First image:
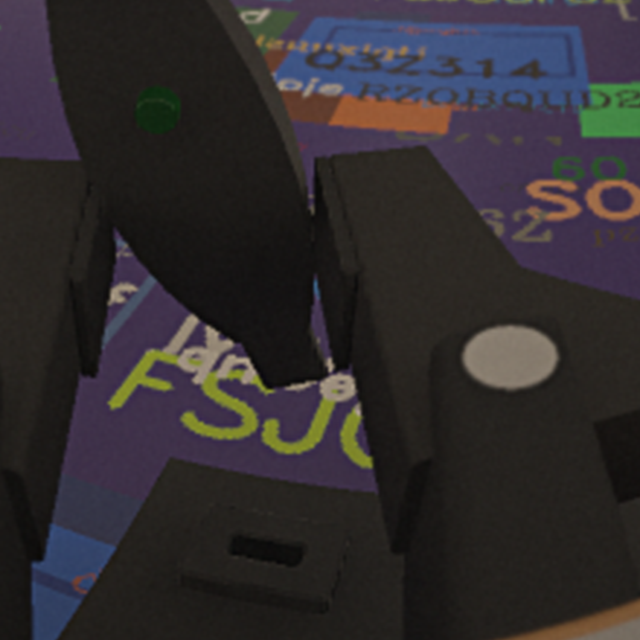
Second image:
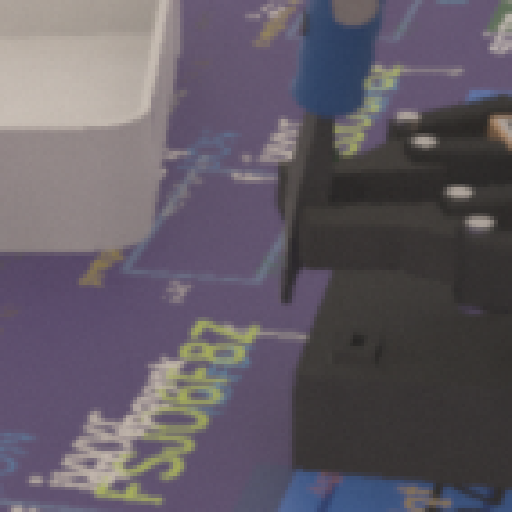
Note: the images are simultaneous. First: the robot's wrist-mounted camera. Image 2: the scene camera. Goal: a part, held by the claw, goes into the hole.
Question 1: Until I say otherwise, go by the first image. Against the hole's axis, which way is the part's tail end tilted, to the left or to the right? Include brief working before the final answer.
Lower end at (296, 376)
30 mm back along its center line: (186, 137)
If it were straight, that would be at (308, 97)
The difference has a component of 119.0 px to the left
At about 13.77 px/mm, that's 119.0 / 13.77 = 8.6 mm
Its tail end leans asin(8.6 / 30) = 17° that way, so its lower end points to the right
Final answer: Left

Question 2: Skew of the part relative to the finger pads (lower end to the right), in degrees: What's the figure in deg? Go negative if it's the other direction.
17

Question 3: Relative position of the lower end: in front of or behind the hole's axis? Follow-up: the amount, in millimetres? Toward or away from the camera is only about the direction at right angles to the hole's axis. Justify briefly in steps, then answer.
The first image: lower end at (296, 376), hole at (266, 549)
The second image: lower end at (284, 294), hole at (357, 339)
Let g be the gap along the axis, d the offset away from the first image's camera, and s the offset to the right in the first image
s ≈ 1.5 mm
In the first image it looks 16.9 mm out along the axis: 0.54 g + 0.84 d - 0.01 s = 16.9
In the second image it looks 8.5 mm out along the axis: 0.91 g - 0.04 d + 0.41 s = 8.5
Solving: g = 9.3 mm, d = 14.2 mm
Final answer: 14.2 mm behind

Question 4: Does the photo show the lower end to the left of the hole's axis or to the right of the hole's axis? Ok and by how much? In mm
1.5 mm right

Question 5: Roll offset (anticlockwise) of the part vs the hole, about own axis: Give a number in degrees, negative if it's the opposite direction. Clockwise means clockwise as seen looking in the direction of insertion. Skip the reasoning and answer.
14

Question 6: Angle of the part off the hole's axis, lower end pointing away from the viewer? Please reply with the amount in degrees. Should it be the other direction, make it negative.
8

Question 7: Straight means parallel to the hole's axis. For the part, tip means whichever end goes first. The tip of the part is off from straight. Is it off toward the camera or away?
away
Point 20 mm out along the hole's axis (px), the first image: (275, 409)
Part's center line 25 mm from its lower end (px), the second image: (306, 195)
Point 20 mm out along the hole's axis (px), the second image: (360, 245)
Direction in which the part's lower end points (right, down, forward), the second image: [0.01, 0.72, 0.70]
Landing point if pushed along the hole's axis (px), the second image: (284, 337)
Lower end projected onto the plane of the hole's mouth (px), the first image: (292, 437)
